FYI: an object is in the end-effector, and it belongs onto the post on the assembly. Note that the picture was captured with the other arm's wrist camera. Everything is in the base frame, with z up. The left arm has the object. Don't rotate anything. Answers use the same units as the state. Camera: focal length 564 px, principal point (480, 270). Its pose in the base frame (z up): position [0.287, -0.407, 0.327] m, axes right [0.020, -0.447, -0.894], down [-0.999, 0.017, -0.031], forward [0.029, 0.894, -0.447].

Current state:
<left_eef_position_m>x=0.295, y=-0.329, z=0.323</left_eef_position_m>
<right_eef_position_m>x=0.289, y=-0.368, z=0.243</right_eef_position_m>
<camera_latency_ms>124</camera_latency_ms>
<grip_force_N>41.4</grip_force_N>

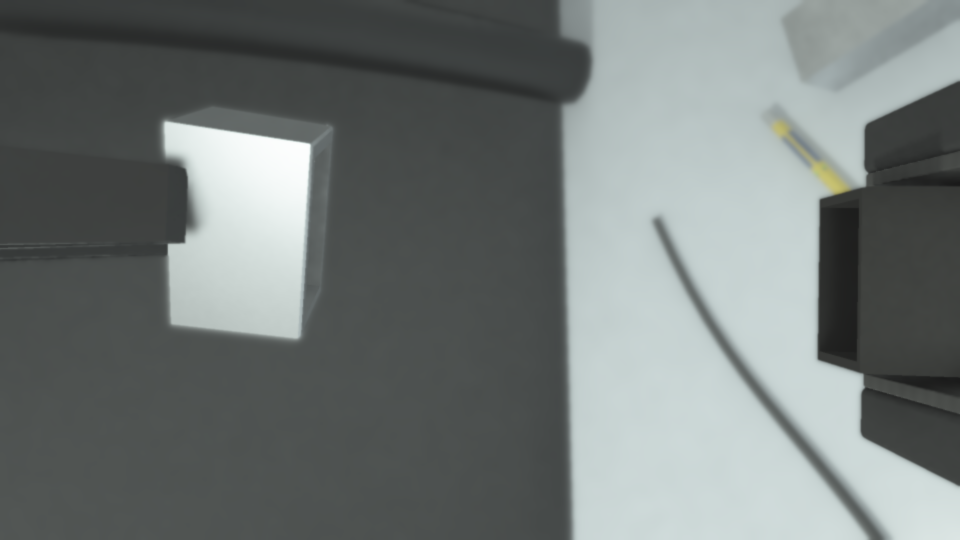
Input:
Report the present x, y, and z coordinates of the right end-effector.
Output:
x=0.289, y=-0.368, z=0.243
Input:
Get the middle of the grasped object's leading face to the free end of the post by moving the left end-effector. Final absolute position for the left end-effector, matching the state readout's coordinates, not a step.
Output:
x=0.290, y=-0.364, z=0.270
